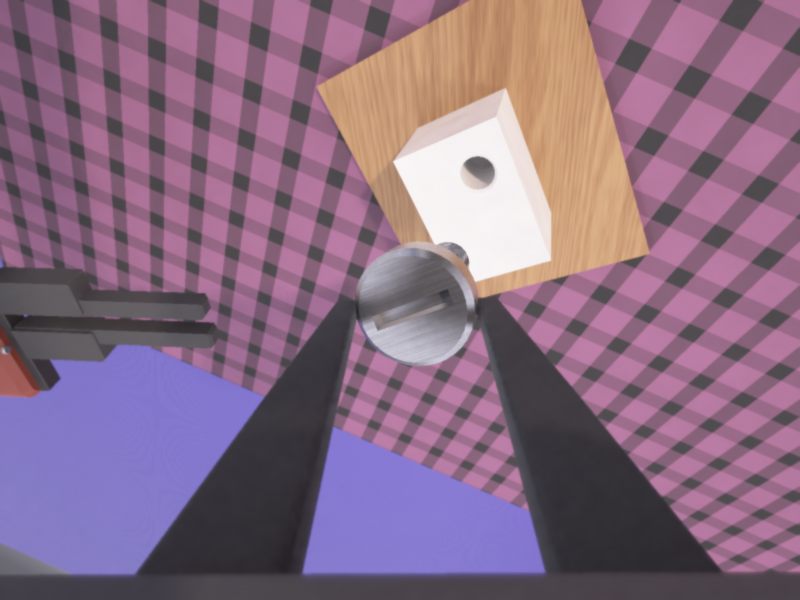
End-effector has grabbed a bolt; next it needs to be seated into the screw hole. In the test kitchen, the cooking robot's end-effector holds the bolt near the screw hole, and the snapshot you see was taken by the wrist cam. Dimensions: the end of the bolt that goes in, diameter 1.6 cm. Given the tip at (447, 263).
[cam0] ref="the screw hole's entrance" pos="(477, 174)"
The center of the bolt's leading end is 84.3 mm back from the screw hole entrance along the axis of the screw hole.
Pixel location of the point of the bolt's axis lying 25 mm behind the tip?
(435, 279)

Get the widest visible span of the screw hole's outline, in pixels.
35

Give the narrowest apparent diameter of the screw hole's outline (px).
34

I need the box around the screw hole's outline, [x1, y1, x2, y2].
[459, 156, 494, 190]

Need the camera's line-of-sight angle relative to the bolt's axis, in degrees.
14.7

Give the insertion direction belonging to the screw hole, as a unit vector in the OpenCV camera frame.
[0.25, -0.57, 0.78]

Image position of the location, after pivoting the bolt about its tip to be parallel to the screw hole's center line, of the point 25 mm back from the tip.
(434, 304)

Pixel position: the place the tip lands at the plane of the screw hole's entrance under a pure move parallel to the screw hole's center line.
(476, 174)

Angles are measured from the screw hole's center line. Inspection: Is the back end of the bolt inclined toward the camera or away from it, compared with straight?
The back end is inclined 18.7° toward the camera.

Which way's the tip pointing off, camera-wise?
Away from the camera.

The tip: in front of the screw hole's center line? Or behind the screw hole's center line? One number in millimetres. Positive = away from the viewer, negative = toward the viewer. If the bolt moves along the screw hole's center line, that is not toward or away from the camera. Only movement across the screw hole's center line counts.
0.0

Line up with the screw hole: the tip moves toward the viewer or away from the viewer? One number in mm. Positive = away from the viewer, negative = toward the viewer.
0.0
